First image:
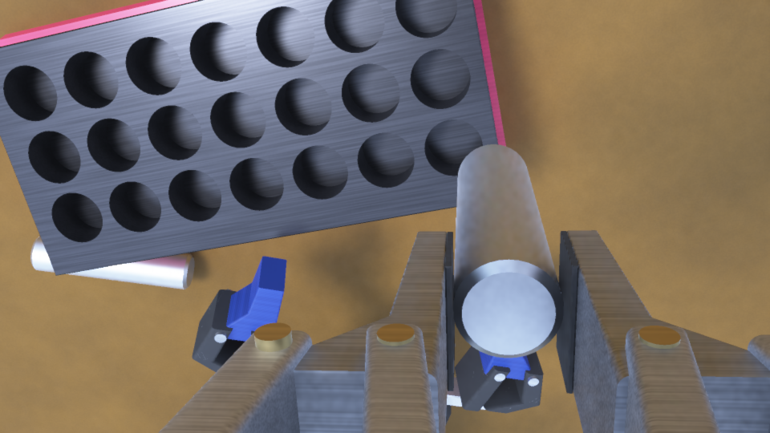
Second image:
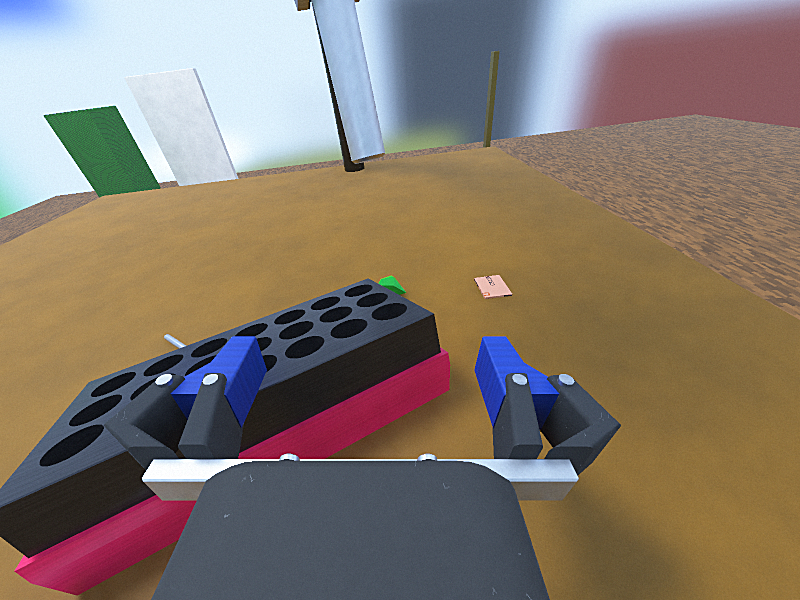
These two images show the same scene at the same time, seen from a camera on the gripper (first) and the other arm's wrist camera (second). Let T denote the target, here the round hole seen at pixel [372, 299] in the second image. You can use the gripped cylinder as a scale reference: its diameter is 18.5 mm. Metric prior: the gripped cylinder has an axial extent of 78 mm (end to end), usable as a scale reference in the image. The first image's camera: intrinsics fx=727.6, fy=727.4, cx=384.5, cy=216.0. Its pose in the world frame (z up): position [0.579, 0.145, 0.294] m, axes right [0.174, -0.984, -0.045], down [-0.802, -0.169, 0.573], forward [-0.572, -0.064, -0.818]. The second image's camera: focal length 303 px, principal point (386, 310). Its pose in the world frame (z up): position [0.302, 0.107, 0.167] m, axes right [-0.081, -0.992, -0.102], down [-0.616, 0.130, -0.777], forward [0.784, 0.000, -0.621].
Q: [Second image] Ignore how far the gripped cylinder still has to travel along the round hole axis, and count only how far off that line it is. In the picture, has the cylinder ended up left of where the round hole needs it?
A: No
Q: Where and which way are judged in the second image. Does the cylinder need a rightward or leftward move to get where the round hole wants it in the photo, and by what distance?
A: Leftward, 18.5 mm
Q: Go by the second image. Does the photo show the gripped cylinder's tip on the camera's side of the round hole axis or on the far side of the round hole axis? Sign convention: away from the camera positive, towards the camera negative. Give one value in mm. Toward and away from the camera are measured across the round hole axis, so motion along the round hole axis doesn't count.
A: -9.0
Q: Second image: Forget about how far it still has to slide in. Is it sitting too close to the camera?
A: Yes
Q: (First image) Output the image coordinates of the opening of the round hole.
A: (440, 79)
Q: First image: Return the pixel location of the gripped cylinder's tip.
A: (492, 176)
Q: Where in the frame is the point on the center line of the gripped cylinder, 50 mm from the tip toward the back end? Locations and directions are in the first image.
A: (501, 249)
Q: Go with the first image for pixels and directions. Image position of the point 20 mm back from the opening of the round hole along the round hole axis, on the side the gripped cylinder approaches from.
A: (438, 89)
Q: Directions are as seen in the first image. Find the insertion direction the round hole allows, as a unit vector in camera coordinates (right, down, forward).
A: [0.10, -0.34, 0.93]
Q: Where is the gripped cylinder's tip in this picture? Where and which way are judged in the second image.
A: (369, 160)
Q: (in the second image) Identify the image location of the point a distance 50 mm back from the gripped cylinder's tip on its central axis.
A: (343, 45)
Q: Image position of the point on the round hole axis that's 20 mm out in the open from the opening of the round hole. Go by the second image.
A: (364, 272)
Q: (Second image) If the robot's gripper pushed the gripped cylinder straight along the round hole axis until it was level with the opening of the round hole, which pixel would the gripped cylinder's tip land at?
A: (400, 298)
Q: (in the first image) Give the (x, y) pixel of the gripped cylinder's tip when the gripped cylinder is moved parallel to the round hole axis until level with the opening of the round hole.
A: (485, 111)
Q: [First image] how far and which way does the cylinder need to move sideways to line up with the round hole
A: 17.0 mm left
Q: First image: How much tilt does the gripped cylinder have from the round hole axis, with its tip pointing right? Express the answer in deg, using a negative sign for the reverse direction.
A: 0.0
